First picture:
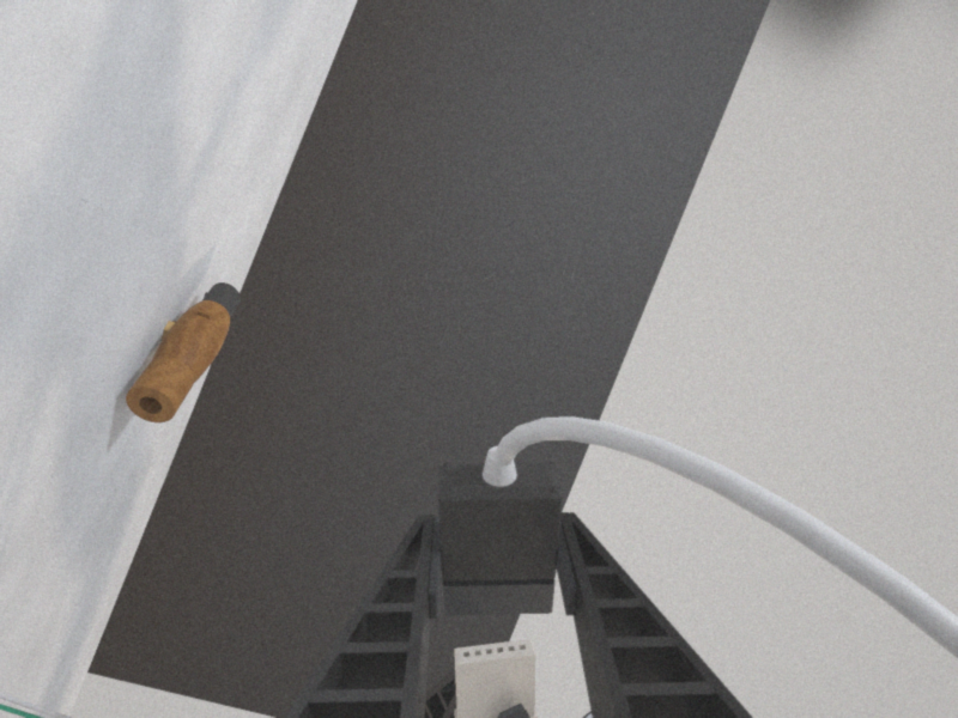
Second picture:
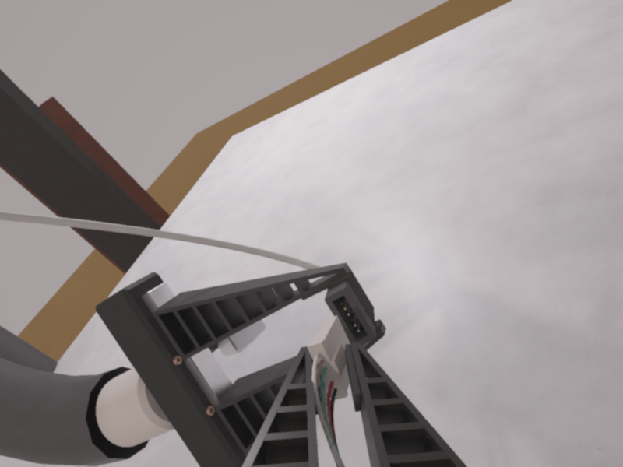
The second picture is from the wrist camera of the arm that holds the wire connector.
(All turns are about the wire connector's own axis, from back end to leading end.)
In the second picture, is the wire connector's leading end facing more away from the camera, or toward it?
away

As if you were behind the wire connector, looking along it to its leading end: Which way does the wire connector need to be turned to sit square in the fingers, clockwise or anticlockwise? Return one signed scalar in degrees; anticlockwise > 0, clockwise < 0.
-22

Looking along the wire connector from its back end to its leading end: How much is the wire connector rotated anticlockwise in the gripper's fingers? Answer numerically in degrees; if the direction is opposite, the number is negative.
22

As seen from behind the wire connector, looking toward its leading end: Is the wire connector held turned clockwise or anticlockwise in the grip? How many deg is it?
anticlockwise, 22°
